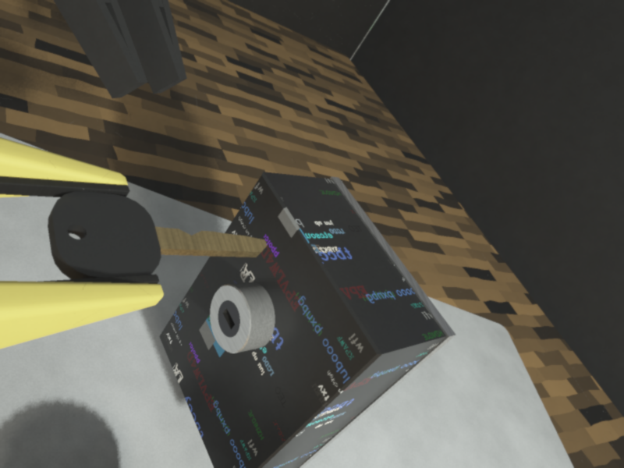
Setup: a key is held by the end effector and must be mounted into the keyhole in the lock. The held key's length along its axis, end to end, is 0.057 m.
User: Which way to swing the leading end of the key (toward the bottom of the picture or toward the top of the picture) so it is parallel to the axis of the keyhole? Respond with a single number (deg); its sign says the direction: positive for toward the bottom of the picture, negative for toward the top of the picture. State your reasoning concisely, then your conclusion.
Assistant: Leading end at (263, 245)
50 mm back along its center line: (86, 236)
If it were straight, that would be at (90, 249)
The difference has a component of 13.9 px toward the top of the picture
At about 4.41 px/mm, that's 13.9 / 4.41 = 3.2 mm
Its back end leans asin(3.2 / 50) = 4° that way, so its leading end points toward the bottom of the picture
=> -4
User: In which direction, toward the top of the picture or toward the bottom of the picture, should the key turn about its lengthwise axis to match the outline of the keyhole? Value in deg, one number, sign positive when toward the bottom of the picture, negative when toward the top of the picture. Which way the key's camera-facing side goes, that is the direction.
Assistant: -9
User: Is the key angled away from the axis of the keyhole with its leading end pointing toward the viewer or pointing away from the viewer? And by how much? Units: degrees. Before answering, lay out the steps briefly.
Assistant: If it were straight, the key would be seen about 50° from end-on
It's seen about 53° from end-on
Its back end leans 53 - 50 = 3° away from the viewer, so its leading end points toward the viewer
=> 3° toward
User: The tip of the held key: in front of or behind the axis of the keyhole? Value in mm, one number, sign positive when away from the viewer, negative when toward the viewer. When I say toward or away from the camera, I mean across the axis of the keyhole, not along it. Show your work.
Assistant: Leading end at (263, 245), keyhole at (228, 318)
Gap along the axis ≈ 8.7 mm
Pushed straight in, it lands at (285, 244)
Its miss has a component of 62.5 px toward the viewer
Scale that way ≈ 1.94 px/mm
Offset = 62.5 / 1.94 = 32.2 mm
=> -32.2
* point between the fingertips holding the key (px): (140, 235)
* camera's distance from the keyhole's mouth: 18.2 cm
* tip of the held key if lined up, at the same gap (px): (207, 321)
